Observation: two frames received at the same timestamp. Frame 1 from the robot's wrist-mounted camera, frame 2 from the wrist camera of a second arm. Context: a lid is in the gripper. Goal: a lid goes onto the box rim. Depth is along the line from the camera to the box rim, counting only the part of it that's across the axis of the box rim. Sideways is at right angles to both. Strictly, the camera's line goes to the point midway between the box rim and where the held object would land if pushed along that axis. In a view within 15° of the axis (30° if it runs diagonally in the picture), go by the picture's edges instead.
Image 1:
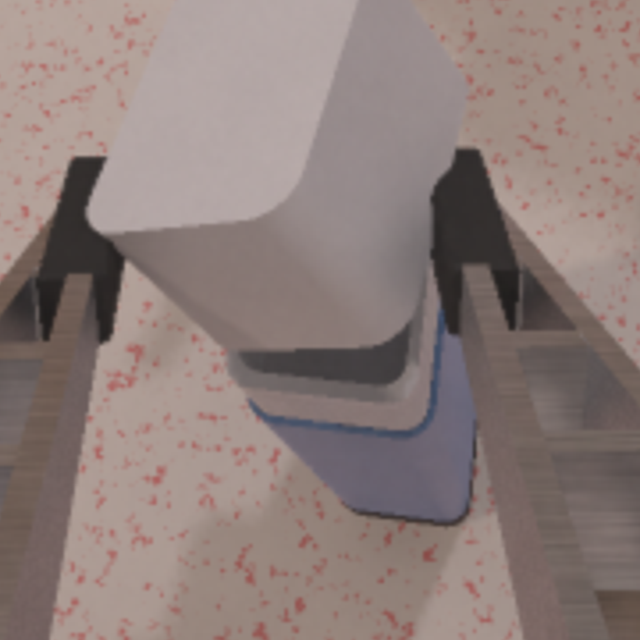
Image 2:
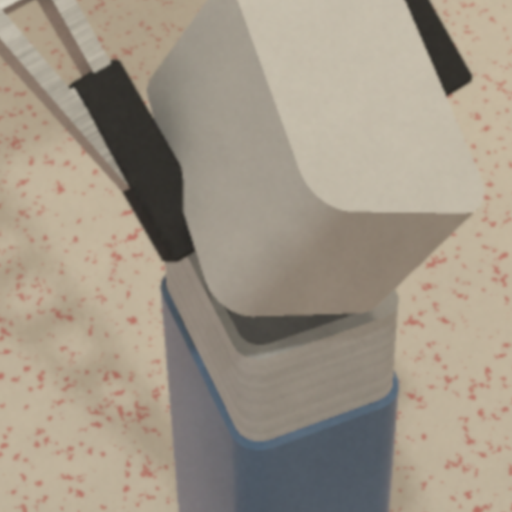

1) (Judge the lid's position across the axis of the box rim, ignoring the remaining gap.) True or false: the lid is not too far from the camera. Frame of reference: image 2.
True
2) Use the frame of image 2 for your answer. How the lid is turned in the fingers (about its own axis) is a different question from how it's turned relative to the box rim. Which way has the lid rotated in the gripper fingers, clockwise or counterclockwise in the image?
Clockwise
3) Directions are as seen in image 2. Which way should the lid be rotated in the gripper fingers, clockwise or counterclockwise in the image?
Counterclockwise
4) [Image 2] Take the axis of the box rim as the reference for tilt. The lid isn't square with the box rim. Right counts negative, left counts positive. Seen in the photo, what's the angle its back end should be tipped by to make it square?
29.0°
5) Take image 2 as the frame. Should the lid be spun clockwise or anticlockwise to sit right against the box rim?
anticlockwise
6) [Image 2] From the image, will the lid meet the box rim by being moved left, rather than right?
No
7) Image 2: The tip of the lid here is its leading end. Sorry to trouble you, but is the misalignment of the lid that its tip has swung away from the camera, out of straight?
Yes
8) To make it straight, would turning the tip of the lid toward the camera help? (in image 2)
Yes
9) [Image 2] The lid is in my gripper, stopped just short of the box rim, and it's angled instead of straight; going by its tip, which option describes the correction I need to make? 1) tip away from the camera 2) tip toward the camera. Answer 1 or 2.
2
